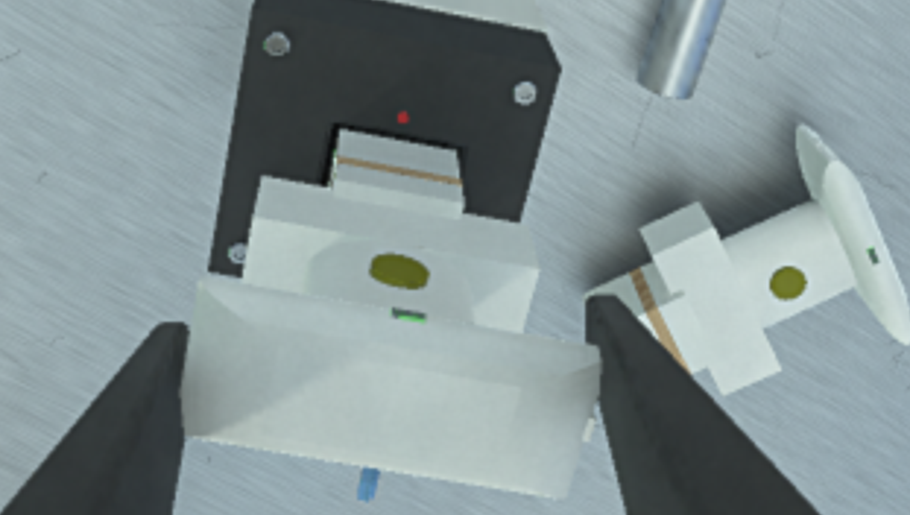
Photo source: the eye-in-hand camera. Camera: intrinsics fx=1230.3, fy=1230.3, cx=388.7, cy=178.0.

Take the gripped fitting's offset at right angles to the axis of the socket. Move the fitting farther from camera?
Yes
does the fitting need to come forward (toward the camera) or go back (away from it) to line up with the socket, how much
back, 1 mm
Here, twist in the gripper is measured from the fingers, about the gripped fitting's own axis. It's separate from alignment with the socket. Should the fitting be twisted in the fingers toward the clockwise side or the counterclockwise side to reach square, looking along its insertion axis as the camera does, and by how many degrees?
the counterclockwise side, 15 degrees
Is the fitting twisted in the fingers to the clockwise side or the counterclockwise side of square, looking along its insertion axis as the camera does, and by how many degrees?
the clockwise side, 15 degrees
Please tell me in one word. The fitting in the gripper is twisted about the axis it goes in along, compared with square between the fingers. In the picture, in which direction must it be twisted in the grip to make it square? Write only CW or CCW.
CCW
